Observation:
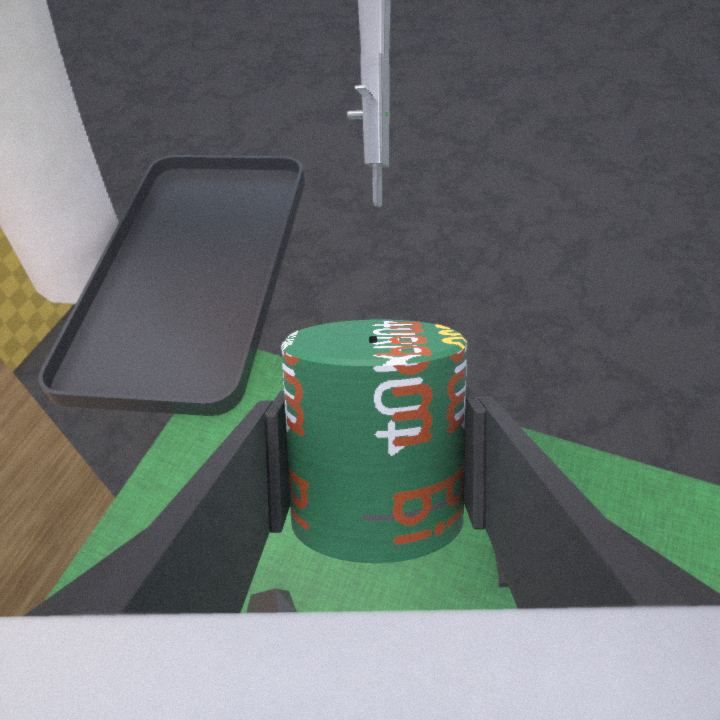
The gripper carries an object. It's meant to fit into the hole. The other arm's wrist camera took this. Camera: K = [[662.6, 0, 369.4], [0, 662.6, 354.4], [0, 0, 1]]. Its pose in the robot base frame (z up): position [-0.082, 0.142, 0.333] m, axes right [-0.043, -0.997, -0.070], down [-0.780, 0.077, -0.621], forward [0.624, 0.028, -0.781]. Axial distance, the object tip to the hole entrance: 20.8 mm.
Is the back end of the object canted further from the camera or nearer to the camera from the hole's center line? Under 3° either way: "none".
Further

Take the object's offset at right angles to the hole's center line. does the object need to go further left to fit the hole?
yes

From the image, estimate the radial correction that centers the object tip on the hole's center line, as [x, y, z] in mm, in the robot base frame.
[0.5, 1.1, -0.3]

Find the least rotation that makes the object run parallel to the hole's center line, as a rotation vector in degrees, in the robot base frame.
[0, -5, 0]

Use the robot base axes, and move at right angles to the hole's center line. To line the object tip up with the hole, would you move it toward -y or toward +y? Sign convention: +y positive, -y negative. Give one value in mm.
1
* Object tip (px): (377, 206)
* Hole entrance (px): (373, 339)
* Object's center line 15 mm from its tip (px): (376, 101)
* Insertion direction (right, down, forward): [0.02, 0.97, 0.25]
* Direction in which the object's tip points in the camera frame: [0.02, 0.99, 0.17]
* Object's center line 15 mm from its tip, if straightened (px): (376, 100)
